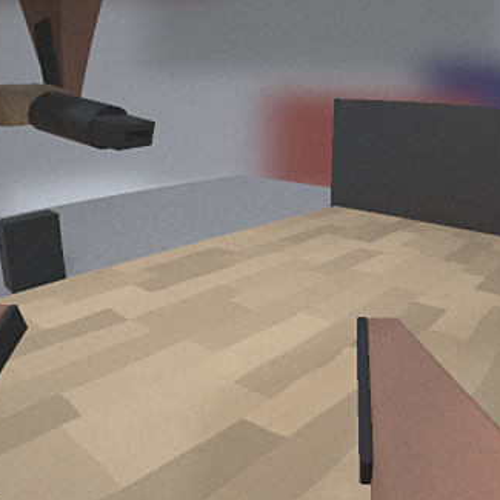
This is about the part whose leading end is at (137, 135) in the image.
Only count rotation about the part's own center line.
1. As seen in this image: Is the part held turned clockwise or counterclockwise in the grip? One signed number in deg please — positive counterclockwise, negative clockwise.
-6
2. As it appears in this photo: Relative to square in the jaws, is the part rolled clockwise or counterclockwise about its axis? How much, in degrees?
6° clockwise
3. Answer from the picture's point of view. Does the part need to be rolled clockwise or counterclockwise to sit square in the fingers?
Counterclockwise
